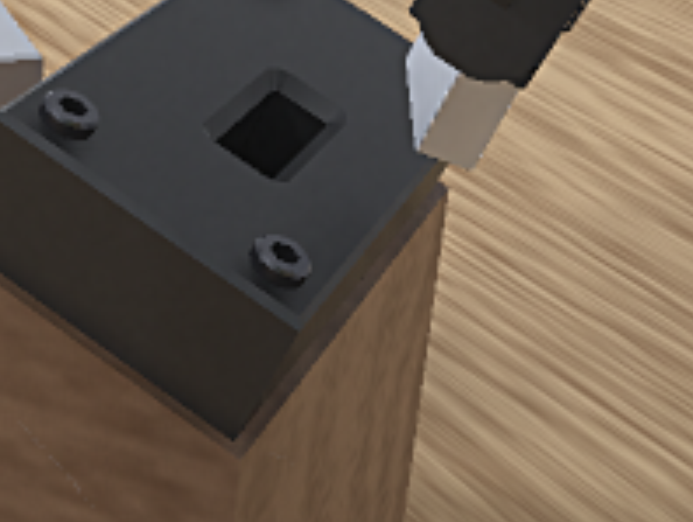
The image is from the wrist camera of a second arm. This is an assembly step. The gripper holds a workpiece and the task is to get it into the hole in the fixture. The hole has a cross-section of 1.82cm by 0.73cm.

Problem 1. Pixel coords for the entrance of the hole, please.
(277, 121)
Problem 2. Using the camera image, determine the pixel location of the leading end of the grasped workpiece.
(437, 113)
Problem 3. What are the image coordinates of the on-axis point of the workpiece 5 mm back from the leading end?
(458, 77)
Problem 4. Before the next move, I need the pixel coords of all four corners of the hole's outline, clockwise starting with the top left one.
(216, 132), (281, 76), (334, 112), (274, 172)
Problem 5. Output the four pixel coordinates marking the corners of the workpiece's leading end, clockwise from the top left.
(405, 58), (459, 78), (473, 173), (414, 152)
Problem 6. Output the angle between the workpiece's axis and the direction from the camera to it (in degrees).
61
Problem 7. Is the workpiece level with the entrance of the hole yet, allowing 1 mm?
No
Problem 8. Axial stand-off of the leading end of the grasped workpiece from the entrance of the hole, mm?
11 mm
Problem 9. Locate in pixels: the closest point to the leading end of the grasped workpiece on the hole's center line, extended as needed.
(323, 40)
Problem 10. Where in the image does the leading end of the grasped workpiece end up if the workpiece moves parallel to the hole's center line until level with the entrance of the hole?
(389, 194)
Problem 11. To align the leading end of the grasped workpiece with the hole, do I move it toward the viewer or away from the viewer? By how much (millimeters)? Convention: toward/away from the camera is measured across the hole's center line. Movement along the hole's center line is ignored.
1 mm away
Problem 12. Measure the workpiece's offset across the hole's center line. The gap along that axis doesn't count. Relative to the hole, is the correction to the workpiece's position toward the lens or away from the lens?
Away from the lens
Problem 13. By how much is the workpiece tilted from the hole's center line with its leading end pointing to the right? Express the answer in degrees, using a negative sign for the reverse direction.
2
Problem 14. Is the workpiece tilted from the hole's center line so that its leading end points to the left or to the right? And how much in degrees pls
2 deg right
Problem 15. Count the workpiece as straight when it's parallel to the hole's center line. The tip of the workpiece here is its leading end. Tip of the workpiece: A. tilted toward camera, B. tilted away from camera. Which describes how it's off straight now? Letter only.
B
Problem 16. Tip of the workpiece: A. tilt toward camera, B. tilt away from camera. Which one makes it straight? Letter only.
A
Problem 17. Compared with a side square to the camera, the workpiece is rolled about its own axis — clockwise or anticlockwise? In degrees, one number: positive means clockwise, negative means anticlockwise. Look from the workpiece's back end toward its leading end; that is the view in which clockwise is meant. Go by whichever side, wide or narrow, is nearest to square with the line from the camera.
-20
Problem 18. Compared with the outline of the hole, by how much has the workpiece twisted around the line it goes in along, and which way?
Anticlockwise, 25°.
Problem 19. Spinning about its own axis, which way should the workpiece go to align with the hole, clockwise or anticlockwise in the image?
It should go clockwise.
